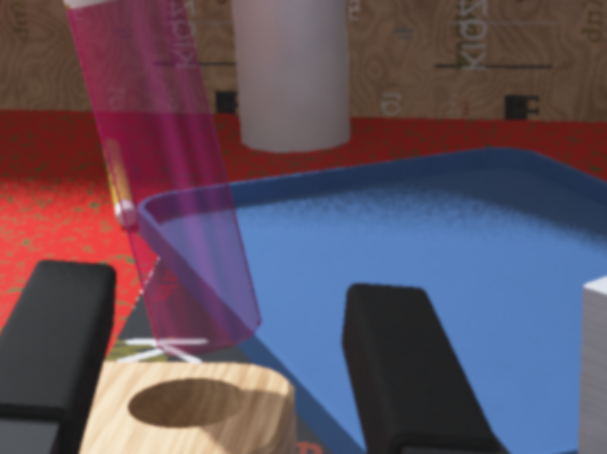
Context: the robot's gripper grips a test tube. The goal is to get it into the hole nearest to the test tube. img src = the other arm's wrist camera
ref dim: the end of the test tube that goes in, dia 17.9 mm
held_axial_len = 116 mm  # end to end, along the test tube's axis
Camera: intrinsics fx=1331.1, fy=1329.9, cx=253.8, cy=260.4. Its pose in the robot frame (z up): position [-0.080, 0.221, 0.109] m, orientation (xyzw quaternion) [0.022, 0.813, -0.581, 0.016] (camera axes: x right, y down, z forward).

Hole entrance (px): (186, 402)
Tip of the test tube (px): (210, 337)
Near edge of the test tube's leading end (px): (211, 352)
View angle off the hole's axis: 65°
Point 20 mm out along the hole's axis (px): (178, 288)
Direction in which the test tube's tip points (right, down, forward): [0.23, 0.94, 0.25]
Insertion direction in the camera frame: [0.05, 0.94, 0.32]
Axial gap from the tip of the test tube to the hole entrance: 9.5 mm
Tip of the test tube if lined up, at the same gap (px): (183, 349)
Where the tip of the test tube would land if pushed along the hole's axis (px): (214, 389)

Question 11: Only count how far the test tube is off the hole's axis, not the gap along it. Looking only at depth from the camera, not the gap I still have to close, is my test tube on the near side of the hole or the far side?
It's on the far side.

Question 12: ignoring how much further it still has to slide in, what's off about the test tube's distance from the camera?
it's too far

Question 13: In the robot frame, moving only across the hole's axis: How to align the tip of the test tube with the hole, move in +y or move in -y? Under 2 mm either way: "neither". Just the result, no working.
+y

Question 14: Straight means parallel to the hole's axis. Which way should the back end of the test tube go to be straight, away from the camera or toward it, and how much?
Toward the camera, 5 degrees.

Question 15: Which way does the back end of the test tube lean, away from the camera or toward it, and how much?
Away from the camera, 5 degrees.

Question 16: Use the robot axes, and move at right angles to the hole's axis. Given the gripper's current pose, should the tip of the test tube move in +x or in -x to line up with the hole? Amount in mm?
4.5 mm +x

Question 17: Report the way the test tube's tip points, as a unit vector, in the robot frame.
[-0.18, 0.07, -0.98]

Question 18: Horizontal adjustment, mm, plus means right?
-4.7 mm

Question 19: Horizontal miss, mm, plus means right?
4.7 mm

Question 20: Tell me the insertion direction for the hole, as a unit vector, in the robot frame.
[0.00, 0.00, -1.00]

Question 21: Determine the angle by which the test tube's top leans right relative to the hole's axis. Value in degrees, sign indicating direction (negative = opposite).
-10

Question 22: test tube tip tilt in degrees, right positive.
10
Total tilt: 11°
